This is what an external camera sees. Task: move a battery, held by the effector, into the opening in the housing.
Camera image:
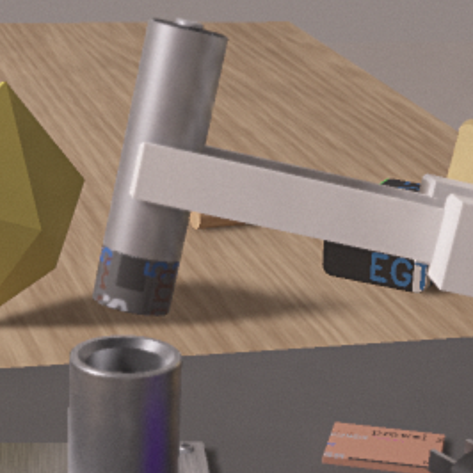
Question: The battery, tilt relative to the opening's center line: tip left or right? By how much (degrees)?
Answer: Left, 11°

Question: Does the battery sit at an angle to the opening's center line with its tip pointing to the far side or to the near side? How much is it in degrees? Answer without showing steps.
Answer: Near side, 8°
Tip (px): (130, 305)
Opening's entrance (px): (125, 354)
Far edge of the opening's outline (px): (126, 340)
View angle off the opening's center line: 68°
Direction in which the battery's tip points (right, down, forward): [-0.23, 0.94, 0.25]
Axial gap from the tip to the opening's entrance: 1.19 cm
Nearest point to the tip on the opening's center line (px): (126, 307)
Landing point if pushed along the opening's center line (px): (129, 352)
